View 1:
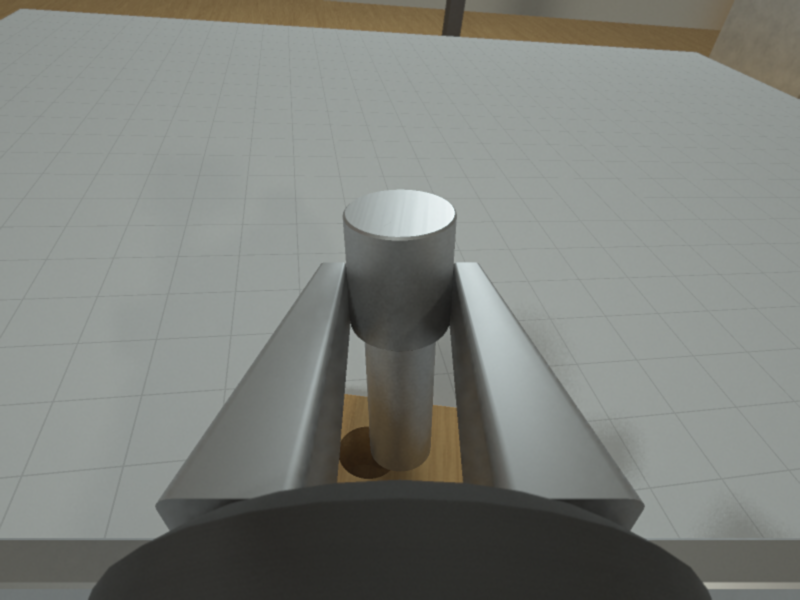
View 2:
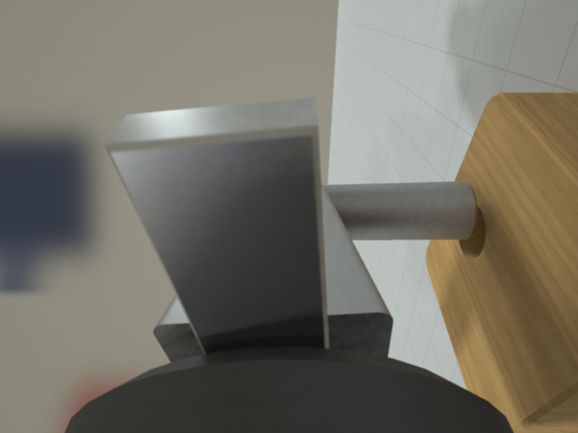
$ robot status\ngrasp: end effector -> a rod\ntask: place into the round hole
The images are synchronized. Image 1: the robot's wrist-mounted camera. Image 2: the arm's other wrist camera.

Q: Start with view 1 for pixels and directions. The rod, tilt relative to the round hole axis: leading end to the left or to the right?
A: Right

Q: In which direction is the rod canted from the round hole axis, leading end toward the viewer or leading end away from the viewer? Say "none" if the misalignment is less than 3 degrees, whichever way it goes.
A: Toward

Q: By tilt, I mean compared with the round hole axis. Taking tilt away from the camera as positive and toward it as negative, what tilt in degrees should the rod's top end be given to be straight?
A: -5°

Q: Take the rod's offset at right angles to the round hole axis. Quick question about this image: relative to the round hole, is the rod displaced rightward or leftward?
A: It's displaced rightward.

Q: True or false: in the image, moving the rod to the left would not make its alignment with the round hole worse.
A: True
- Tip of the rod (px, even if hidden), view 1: [400, 448]
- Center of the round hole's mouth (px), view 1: [368, 451]
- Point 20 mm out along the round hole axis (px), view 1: [372, 408]
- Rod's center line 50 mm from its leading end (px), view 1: [400, 305]
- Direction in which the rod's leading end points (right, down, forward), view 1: [0.00, 0.82, 0.57]
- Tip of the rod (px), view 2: [468, 210]
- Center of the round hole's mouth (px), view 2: [470, 230]
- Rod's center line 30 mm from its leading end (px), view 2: [363, 212]
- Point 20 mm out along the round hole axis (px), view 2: [406, 230]
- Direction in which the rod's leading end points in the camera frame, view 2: [0.99, -0.01, -0.14]
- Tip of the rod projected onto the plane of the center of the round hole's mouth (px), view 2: [482, 210]
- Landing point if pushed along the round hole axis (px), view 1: [399, 456]

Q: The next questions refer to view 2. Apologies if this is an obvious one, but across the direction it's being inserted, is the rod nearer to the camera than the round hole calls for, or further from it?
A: nearer

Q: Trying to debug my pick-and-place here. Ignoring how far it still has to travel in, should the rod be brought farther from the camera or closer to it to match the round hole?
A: Farther

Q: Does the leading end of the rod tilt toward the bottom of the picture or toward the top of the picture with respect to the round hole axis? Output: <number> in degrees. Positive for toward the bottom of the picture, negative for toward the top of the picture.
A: -1
